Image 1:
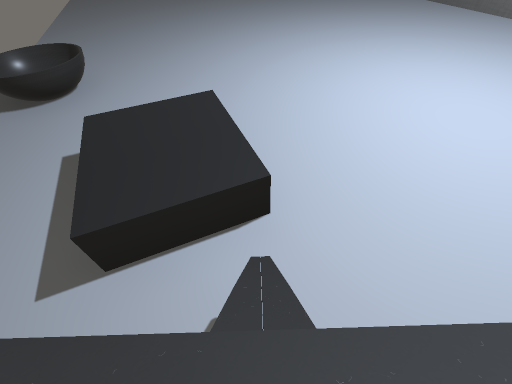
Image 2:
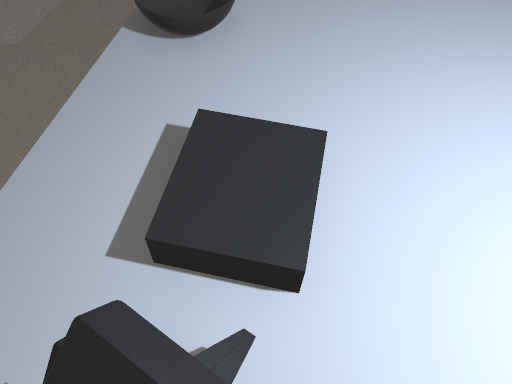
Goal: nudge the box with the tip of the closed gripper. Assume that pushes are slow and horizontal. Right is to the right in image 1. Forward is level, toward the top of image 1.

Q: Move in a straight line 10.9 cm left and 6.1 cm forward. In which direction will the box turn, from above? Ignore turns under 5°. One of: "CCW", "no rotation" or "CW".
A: CW

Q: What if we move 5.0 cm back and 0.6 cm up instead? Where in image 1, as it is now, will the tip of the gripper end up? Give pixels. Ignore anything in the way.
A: [261, 363]

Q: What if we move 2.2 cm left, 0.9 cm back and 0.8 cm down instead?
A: [222, 281]

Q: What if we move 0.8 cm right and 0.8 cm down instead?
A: [274, 267]

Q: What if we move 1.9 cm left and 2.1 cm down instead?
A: [232, 277]
